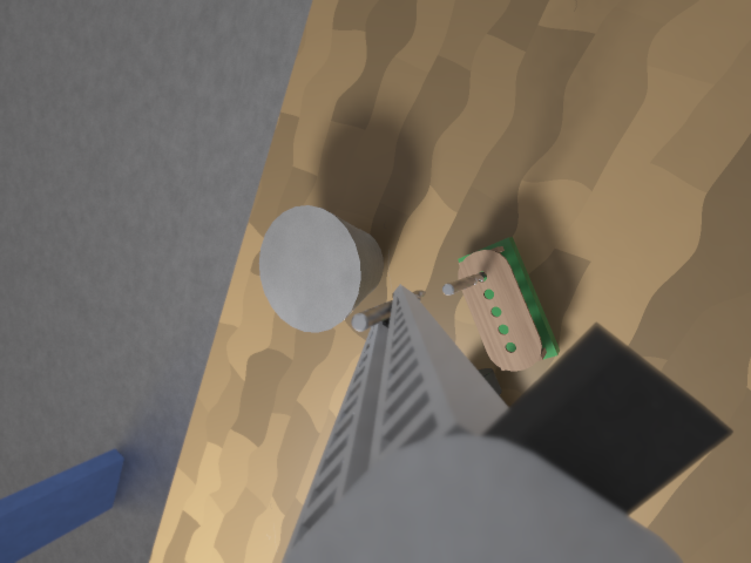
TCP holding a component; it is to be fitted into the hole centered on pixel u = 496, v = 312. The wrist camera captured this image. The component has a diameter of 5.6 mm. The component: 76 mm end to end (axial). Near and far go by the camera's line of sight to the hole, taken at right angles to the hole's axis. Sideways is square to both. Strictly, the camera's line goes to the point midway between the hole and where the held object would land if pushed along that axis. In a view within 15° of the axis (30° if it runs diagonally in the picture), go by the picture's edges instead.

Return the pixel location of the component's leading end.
(420, 295)

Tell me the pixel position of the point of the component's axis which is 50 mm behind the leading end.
(386, 310)

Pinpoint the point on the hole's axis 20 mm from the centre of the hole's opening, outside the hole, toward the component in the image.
(486, 318)

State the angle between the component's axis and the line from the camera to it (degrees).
15°

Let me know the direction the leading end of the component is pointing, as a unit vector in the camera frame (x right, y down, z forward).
[0.33, -0.09, 0.94]

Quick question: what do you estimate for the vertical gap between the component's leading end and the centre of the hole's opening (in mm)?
58 mm

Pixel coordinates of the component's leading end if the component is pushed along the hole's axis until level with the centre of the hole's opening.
(459, 281)

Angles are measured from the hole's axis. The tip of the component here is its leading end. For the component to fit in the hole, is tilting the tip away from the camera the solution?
No

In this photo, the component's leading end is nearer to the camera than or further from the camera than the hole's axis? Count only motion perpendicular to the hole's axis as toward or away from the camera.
further

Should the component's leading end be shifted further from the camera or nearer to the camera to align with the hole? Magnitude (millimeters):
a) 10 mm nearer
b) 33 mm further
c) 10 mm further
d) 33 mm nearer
a
